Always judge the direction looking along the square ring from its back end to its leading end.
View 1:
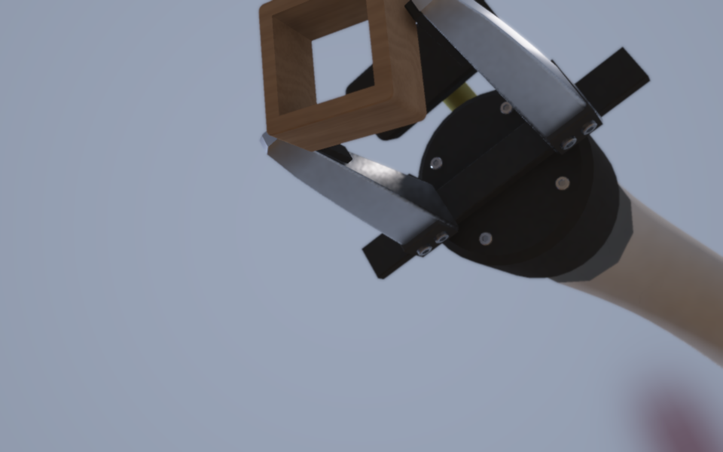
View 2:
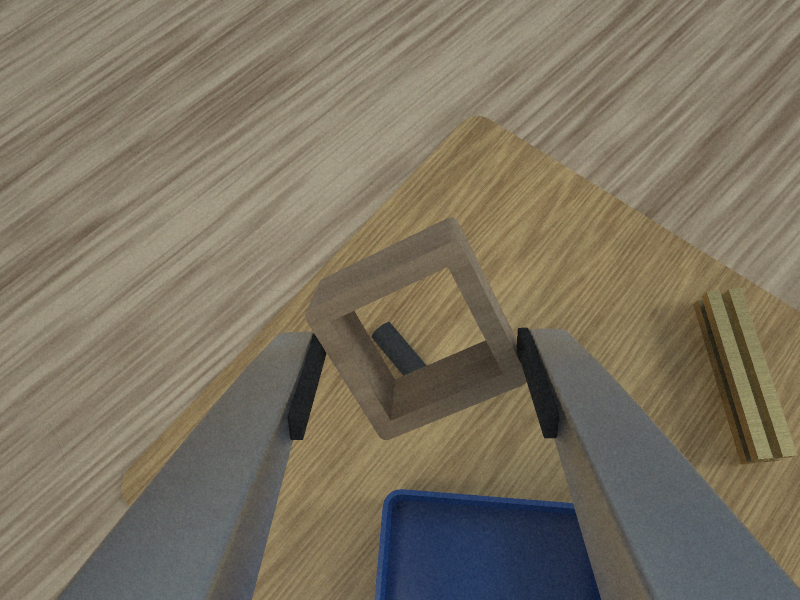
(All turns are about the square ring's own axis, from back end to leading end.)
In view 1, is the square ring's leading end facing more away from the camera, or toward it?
Toward
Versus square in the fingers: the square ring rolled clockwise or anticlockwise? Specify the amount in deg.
26° anticlockwise
